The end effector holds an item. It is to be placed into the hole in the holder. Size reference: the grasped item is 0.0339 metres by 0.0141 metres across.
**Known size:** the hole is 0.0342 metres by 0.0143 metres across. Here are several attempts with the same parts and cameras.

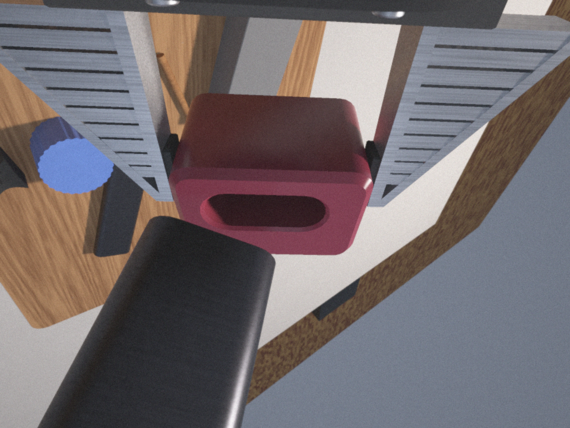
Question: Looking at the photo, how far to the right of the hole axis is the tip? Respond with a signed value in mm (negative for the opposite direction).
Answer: -13.0

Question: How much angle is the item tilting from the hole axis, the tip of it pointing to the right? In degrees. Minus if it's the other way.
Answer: 10
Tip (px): (213, 246)
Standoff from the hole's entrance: 11.1 mm

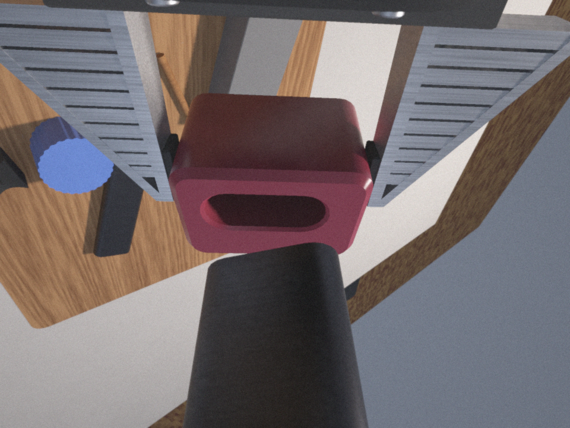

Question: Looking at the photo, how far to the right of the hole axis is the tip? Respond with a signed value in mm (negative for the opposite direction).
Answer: 2.2

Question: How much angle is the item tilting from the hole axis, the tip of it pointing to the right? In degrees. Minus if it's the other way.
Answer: -1

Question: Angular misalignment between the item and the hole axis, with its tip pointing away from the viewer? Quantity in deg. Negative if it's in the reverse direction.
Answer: 6

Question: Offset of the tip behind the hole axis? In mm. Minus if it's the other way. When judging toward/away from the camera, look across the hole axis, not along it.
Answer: 1.3
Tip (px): (272, 267)
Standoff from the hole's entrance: 15.9 mm

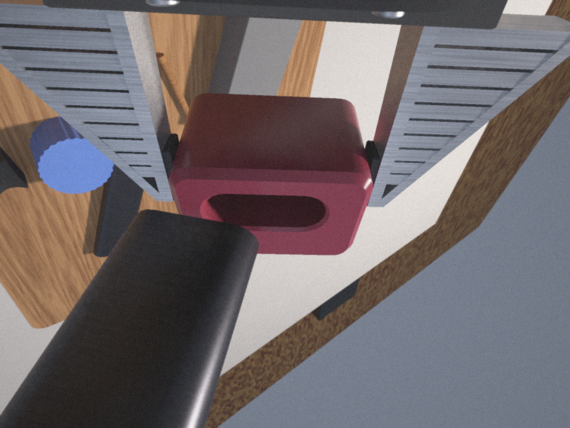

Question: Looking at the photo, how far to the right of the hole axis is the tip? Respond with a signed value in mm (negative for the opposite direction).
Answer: -17.7

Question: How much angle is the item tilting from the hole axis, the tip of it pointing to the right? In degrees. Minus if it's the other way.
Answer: 12

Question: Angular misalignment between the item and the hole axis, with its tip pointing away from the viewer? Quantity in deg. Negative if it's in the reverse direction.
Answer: 3
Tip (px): (196, 234)
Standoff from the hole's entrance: 7.2 mm

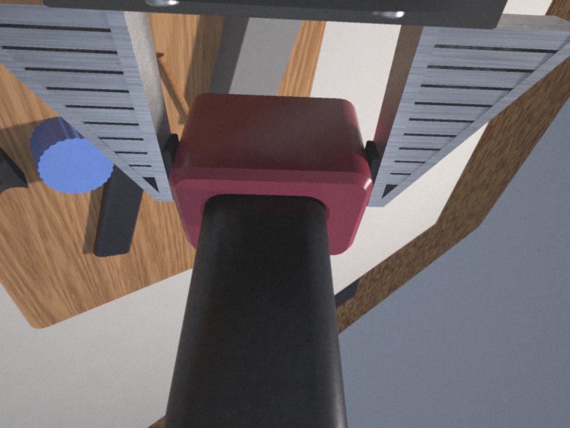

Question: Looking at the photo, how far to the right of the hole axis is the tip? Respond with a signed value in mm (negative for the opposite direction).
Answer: 0.0

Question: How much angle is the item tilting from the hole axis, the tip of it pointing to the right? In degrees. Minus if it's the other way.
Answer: 0

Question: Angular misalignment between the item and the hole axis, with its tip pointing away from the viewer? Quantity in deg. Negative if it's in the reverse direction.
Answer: 0

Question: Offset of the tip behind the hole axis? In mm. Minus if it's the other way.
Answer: 0.0
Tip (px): (265, 214)
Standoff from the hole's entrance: 0.2 mm

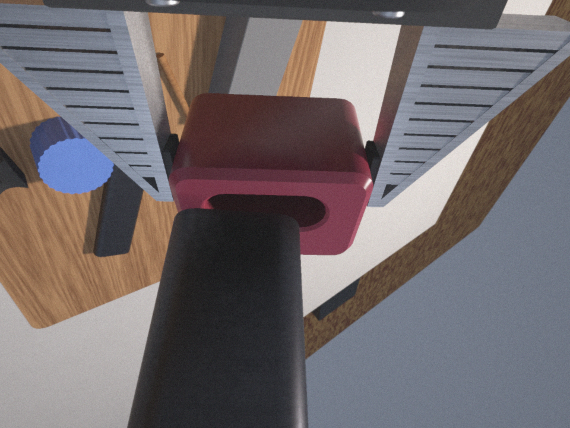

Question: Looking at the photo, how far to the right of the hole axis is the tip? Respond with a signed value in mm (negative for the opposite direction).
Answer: -7.3

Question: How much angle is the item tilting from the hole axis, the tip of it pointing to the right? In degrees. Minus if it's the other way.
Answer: -1

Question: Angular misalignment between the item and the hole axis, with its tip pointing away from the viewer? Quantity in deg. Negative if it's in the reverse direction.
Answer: -2

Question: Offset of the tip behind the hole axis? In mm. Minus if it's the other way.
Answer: 1.2
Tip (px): (237, 226)
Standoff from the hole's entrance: 3.8 mm
